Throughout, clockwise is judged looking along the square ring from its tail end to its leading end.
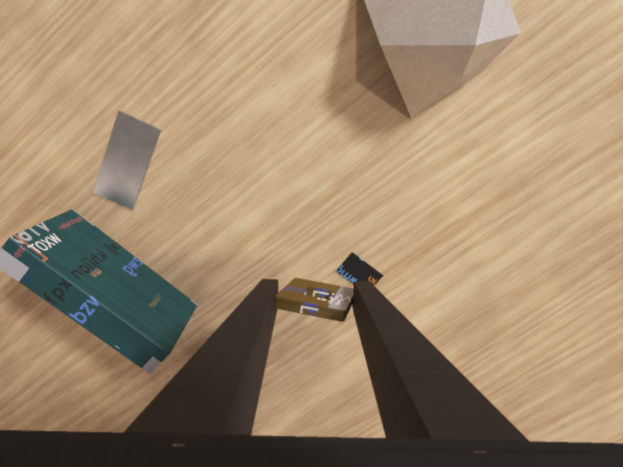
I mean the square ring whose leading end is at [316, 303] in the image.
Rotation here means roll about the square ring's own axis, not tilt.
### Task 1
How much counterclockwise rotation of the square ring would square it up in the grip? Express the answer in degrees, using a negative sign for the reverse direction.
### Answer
15
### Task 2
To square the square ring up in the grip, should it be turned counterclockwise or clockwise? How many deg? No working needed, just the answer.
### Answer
Counterclockwise, 15°
